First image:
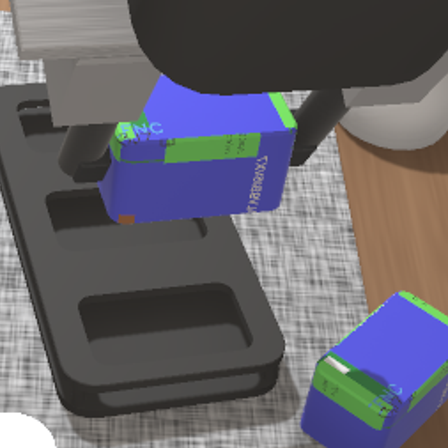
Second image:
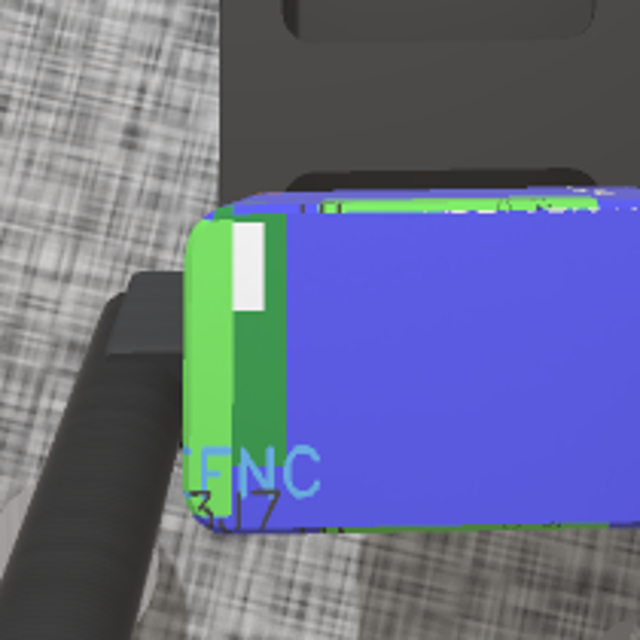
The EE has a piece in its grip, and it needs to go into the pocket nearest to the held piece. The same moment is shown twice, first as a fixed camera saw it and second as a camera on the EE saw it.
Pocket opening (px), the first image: (165, 322)
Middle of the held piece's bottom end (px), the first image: (185, 185)
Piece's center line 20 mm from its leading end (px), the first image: (193, 135)
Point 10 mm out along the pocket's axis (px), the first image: (168, 302)
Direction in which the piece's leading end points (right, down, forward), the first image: [-0.14, 0.68, 0.71]
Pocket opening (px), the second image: (443, 266)
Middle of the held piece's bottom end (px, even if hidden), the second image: (450, 318)
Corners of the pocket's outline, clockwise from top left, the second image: (282, 172), (600, 167), (607, 362), (281, 368)
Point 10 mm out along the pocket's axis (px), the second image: (444, 273)
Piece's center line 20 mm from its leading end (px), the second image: (454, 345)
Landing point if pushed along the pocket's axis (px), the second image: (441, 265)
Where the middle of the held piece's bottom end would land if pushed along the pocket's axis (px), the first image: (164, 322)
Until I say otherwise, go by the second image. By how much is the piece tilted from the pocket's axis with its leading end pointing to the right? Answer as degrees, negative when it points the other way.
0
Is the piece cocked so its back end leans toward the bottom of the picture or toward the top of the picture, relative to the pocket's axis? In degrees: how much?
0°
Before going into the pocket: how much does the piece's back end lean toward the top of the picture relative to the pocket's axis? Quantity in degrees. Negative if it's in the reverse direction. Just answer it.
0
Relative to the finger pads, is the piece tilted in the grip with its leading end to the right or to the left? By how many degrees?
0°
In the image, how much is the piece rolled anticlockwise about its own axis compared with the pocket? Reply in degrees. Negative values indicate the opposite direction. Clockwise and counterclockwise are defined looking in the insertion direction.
0
